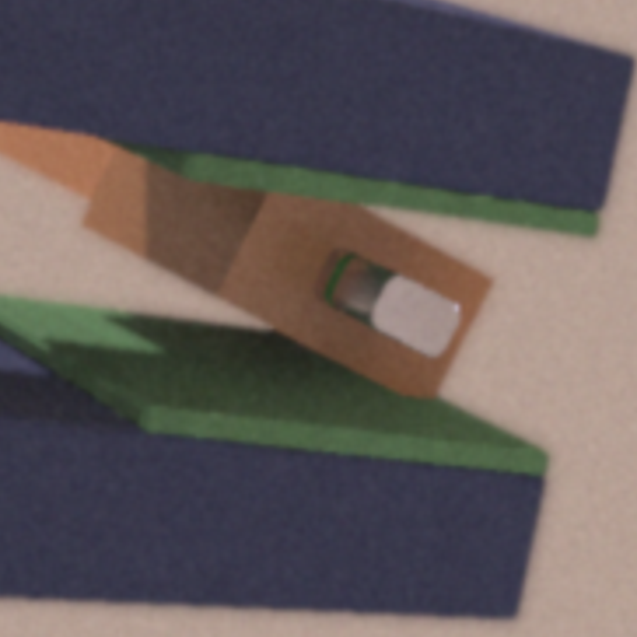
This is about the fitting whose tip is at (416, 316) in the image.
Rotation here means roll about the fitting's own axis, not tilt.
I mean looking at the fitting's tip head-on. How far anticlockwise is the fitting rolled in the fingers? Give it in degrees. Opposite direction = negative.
-17.9
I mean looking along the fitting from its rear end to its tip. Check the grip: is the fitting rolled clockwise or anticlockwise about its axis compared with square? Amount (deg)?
17.9° anticlockwise
